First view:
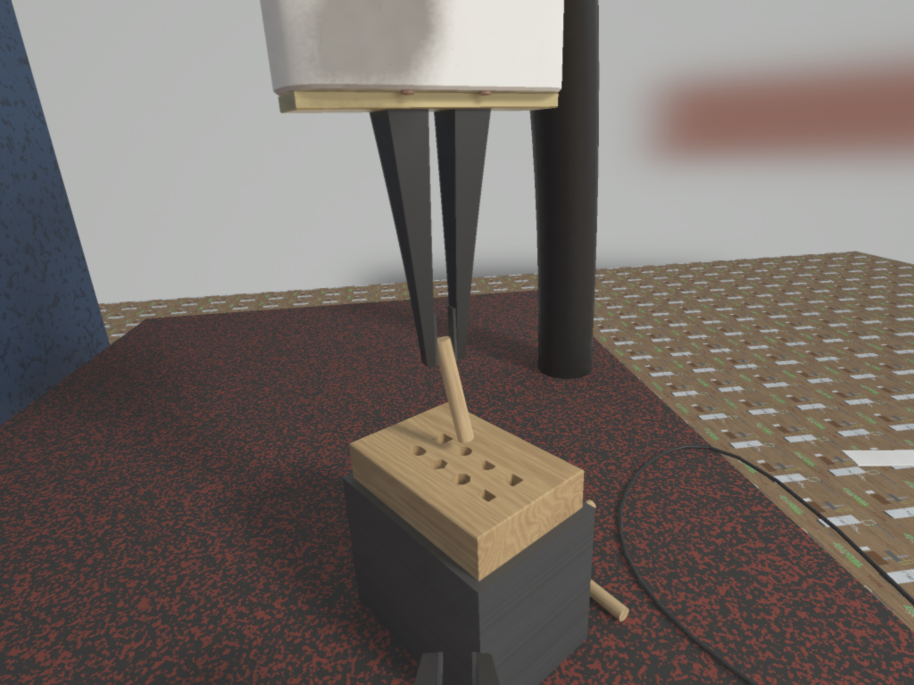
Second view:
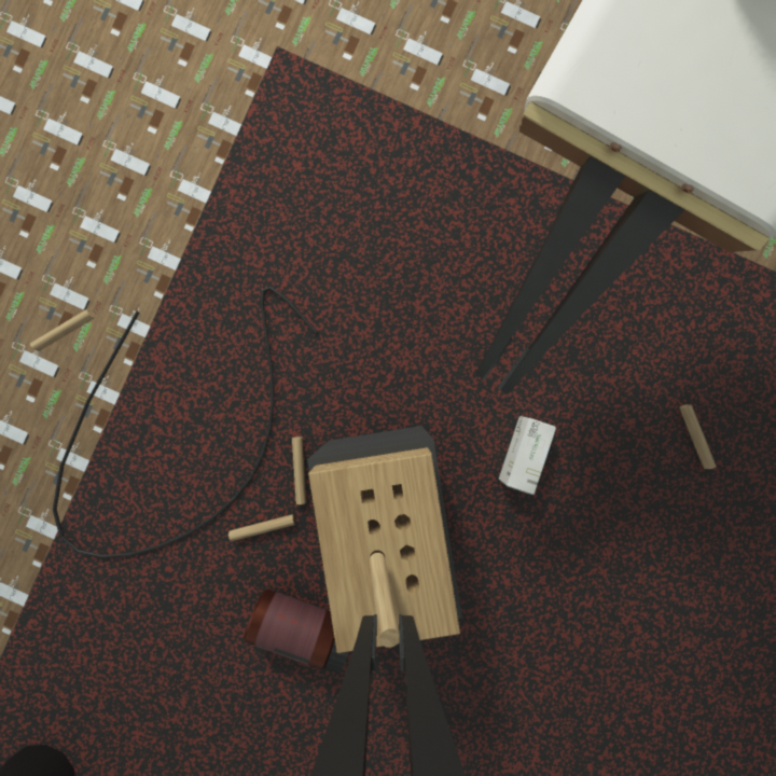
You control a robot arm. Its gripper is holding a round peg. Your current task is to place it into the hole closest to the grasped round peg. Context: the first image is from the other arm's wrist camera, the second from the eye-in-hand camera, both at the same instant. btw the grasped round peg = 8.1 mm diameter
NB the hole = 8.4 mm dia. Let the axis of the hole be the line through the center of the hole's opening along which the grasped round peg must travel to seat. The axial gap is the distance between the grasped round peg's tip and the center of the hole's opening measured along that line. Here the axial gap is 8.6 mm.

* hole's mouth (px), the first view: [463, 451]
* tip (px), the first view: [465, 438]
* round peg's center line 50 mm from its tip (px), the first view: [442, 344]
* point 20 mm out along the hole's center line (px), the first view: [462, 416]
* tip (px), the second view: [377, 560]
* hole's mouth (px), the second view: [377, 557]
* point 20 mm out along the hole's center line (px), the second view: [376, 575]
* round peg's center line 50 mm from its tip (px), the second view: [389, 633]
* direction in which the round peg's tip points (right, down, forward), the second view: [-0.12, -0.15, 0.98]
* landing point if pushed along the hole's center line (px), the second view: [377, 553]
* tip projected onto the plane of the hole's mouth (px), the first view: [466, 453]
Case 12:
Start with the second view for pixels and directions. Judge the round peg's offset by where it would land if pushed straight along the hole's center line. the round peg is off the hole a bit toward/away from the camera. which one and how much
toward, 3 mm
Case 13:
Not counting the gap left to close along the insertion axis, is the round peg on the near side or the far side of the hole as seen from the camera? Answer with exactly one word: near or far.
near
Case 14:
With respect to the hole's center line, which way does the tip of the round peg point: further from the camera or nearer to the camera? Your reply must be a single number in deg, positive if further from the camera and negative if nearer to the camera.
-8
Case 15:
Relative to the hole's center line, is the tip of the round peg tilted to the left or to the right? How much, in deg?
left, 8°
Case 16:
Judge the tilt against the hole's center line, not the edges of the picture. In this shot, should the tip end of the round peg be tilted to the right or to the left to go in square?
It should be tilted to the right.
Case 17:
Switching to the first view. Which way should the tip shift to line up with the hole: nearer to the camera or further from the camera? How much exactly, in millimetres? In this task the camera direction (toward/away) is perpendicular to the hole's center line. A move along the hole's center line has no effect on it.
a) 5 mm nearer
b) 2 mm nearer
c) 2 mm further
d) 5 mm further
c
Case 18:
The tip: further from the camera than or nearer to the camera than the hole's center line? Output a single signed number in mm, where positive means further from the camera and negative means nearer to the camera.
-2
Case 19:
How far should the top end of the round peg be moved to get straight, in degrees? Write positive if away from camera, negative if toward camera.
-4°
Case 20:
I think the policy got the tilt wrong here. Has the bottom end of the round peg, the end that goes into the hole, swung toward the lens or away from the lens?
toward
